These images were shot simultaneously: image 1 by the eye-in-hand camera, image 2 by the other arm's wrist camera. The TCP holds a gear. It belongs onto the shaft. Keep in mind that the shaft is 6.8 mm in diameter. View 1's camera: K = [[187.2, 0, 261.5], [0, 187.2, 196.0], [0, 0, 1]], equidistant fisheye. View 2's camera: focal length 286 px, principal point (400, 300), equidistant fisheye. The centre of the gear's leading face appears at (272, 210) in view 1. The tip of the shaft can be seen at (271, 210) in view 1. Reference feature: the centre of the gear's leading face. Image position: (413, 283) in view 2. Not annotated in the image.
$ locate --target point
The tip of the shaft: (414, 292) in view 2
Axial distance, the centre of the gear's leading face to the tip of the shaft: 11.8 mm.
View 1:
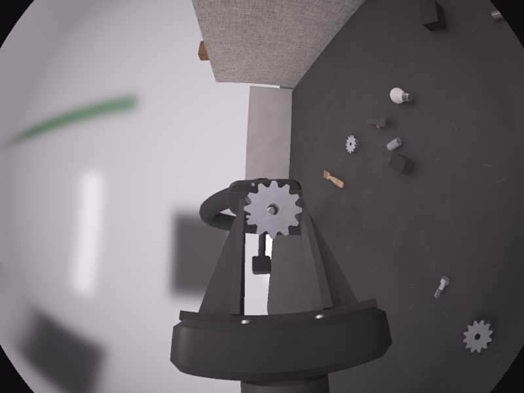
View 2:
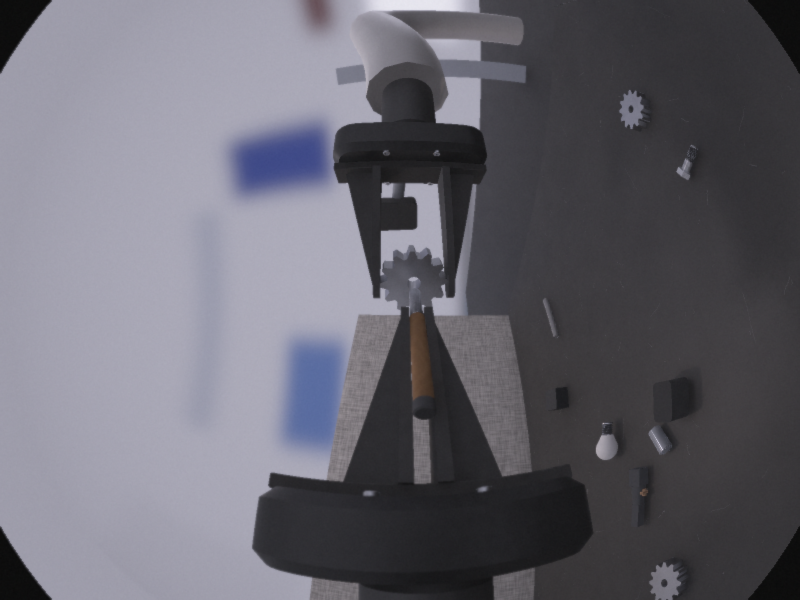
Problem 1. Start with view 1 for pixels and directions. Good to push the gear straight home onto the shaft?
Yes. It's lined up and straight, so push it straight on.
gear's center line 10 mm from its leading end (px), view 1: (273, 209)
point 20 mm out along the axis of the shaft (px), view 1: (273, 210)
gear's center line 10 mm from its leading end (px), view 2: (412, 276)
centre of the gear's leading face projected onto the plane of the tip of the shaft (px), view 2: (414, 292)
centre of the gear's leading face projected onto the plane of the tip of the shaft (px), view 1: (271, 210)
